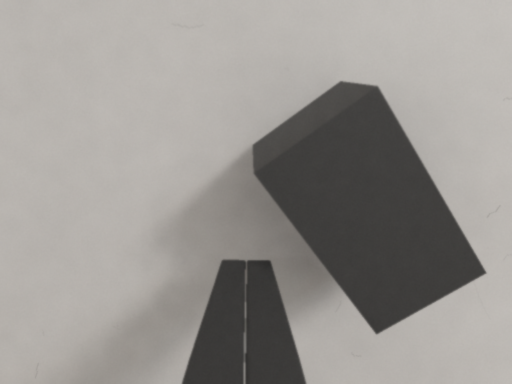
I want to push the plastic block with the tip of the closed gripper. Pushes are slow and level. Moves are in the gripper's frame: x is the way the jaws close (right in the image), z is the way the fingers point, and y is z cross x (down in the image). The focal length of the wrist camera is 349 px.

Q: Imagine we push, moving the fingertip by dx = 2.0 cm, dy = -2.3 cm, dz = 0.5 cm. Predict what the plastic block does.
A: It slides, and turns clockwise by about 20° (seen from above).

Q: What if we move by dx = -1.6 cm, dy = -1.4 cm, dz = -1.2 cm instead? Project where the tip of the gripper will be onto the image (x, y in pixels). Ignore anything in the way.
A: [174, 267]
